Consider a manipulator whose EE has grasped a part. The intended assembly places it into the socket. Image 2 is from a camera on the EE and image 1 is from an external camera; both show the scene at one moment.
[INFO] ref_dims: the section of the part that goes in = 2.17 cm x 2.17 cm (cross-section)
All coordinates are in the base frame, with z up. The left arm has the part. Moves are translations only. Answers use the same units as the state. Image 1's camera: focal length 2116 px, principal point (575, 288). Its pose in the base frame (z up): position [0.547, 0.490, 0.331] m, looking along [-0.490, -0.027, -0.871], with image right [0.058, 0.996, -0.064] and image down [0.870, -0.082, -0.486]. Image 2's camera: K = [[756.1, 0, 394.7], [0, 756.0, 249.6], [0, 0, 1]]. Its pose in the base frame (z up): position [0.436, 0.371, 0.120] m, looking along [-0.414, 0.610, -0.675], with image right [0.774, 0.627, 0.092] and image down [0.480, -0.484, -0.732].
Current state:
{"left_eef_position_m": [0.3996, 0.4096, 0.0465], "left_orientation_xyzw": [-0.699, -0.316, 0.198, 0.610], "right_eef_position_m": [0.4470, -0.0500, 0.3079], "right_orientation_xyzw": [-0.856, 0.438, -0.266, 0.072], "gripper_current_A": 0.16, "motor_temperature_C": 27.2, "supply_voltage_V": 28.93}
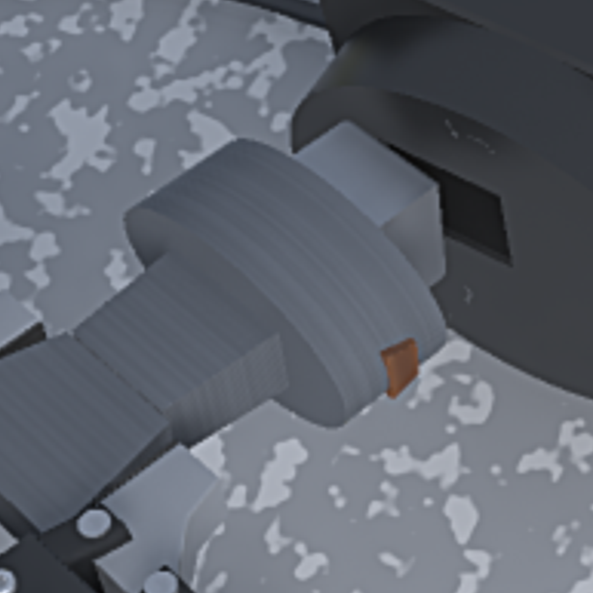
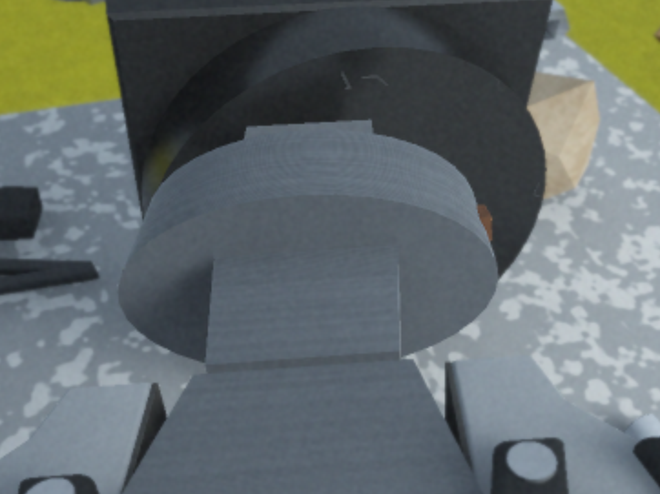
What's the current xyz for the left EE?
[0.3996, 0.4096, 0.0465]

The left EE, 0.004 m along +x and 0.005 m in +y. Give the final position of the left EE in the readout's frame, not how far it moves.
[0.4036, 0.4146, 0.0465]
